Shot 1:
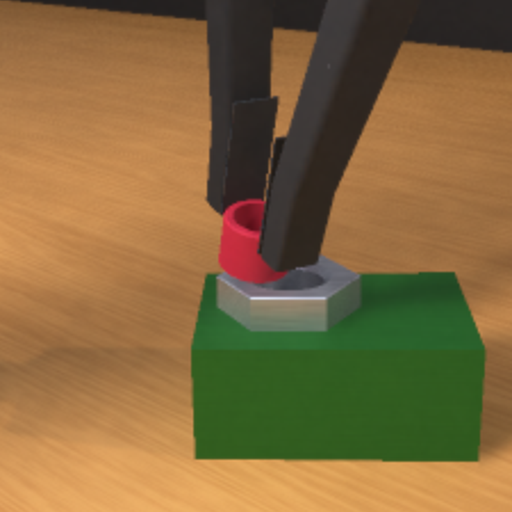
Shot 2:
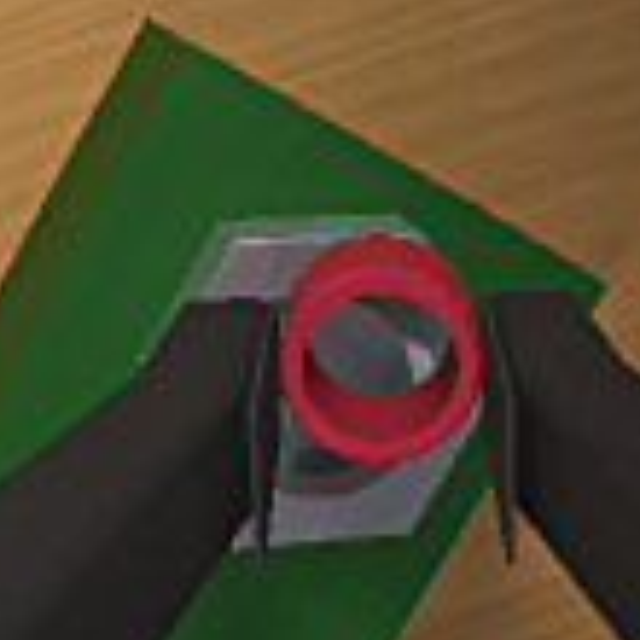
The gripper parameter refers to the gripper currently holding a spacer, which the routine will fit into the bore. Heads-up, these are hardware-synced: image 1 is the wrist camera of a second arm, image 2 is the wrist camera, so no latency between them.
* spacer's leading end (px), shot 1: [253, 262]
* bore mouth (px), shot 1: [288, 275]
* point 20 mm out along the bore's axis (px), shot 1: [288, 208]
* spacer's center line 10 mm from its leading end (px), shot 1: [258, 233]
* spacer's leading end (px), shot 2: [379, 325]
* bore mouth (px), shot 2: [327, 394]
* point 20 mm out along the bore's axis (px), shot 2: [378, 455]
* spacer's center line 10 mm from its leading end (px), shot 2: [379, 353]
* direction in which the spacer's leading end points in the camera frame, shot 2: [-0.02, -0.36, 0.93]
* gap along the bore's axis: 4.0 mm
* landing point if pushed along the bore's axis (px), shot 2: [368, 315]
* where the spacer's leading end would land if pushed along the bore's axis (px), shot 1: [254, 275]
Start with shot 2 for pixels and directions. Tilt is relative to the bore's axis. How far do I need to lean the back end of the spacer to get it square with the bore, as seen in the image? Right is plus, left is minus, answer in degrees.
15.8°
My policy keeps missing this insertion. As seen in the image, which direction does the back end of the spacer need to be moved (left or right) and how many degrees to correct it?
Right, 15.8 degrees
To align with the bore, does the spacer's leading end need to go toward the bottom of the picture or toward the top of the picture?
down
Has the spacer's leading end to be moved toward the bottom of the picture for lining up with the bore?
yes
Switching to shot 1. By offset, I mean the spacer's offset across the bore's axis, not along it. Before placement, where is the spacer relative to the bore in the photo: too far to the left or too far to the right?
It's too far to the left.
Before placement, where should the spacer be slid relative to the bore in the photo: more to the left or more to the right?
It should be slid more to the right.
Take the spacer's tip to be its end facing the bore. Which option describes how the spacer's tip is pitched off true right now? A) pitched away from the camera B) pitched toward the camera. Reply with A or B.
A
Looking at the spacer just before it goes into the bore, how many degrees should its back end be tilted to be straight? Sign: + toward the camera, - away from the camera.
-13.7°
